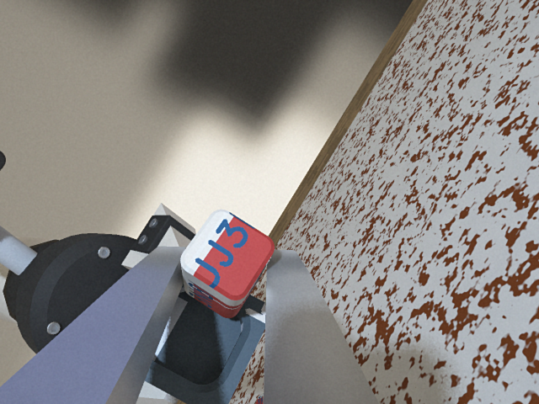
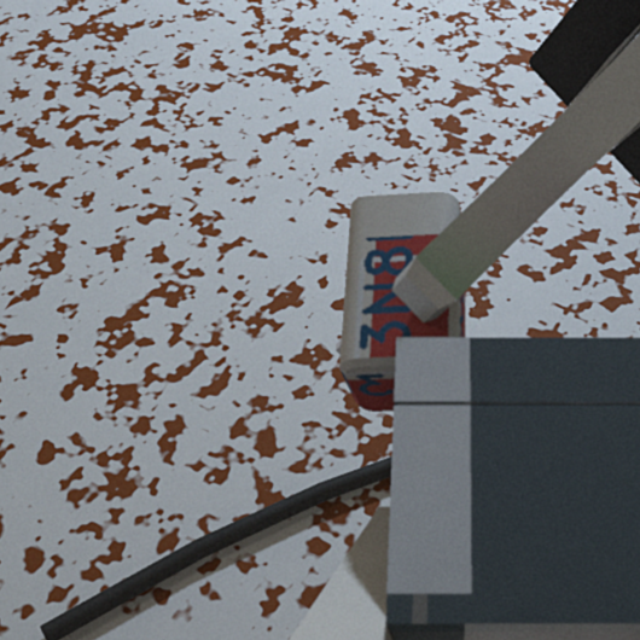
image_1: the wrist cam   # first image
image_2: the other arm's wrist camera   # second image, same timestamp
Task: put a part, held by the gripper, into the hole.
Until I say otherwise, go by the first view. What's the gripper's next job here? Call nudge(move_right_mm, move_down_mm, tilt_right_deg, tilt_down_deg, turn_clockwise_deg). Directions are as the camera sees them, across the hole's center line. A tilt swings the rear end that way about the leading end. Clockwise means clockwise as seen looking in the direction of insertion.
nudge(-6.8, 14.3, 0, 0, -5)

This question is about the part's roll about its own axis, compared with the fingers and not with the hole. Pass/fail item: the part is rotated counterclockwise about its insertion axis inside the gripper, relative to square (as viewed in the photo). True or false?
False

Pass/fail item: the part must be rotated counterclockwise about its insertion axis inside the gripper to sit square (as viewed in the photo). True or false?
True
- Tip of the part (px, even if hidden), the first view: [222, 280]
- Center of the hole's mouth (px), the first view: [195, 333]
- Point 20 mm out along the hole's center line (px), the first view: [194, 323]
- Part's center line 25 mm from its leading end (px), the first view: [227, 257]
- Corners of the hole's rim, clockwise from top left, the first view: [179, 278], [250, 315], [211, 392], [136, 352]
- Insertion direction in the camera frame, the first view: [-0.13, 0.35, 0.93]
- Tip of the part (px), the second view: [404, 389]
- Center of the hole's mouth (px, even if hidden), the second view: [514, 391]
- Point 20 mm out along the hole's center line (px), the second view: [510, 274]
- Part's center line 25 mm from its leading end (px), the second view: [409, 245]
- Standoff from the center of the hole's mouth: 0 mm
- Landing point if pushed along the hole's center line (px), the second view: [404, 390]
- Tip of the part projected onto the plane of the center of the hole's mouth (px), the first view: [222, 280]

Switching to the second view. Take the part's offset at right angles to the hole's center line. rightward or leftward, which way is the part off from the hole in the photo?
leftward

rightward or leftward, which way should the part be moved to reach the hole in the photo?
rightward
